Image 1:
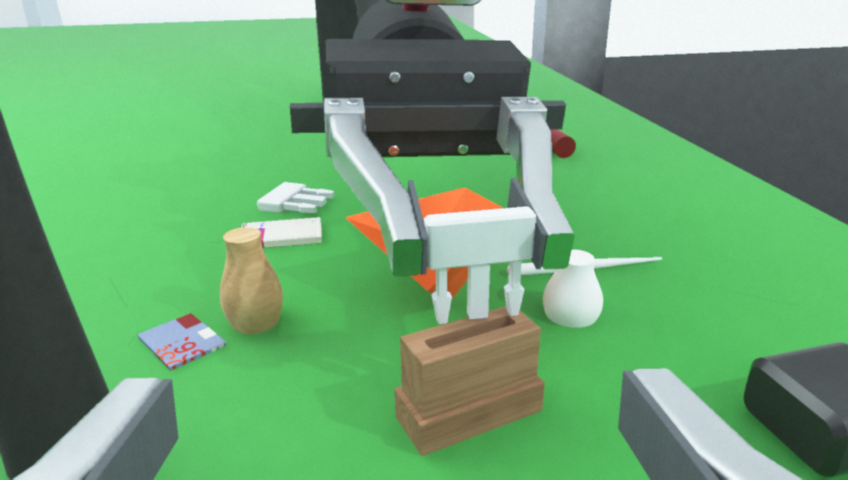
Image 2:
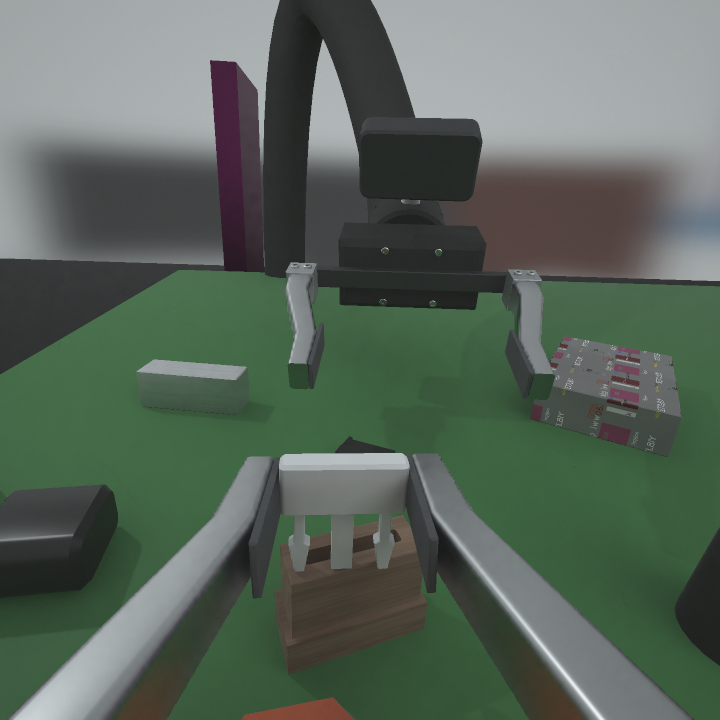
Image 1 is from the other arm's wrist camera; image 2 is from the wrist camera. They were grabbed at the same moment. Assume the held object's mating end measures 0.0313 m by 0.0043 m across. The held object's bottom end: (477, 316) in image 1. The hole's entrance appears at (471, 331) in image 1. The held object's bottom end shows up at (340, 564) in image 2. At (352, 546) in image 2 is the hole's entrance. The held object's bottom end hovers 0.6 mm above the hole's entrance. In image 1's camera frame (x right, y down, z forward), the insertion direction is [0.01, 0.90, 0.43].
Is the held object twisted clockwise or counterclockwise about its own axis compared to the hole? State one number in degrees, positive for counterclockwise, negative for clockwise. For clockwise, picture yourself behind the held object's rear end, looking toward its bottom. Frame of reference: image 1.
-16.0
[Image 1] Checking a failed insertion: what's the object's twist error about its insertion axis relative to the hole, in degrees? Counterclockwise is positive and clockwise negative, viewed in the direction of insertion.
-16.0°
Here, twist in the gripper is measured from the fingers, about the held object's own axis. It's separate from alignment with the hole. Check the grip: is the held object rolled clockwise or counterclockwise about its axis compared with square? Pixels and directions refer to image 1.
counterclockwise
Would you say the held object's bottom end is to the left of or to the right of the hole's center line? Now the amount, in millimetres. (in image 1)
2.0 mm right
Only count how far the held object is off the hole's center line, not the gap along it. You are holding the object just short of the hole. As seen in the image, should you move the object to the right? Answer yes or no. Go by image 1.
No
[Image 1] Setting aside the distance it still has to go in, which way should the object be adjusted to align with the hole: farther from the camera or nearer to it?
Nearer
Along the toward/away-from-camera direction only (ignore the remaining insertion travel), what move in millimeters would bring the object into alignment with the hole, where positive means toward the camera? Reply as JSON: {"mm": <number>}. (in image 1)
{"mm": 8.6}
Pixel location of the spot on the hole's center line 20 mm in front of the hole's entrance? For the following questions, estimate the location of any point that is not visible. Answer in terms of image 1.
(472, 278)
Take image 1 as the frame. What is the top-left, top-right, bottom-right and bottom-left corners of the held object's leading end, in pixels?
(435, 317), (515, 308), (518, 315), (438, 324)
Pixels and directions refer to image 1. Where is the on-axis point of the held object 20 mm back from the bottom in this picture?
(478, 264)
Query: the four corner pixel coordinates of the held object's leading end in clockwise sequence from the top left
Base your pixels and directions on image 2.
(294, 560), (385, 557), (387, 568), (293, 571)
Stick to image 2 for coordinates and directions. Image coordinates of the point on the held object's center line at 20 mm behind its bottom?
(342, 511)
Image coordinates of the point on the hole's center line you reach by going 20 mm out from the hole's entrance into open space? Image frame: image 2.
(355, 495)
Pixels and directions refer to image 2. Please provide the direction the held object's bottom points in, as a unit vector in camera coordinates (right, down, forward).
[-0.04, 0.93, 0.37]
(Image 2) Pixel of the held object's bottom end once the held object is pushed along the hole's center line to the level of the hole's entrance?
(340, 565)
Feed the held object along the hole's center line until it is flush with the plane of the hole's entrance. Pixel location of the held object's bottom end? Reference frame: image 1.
(477, 317)
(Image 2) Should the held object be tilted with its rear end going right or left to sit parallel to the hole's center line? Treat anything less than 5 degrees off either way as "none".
none
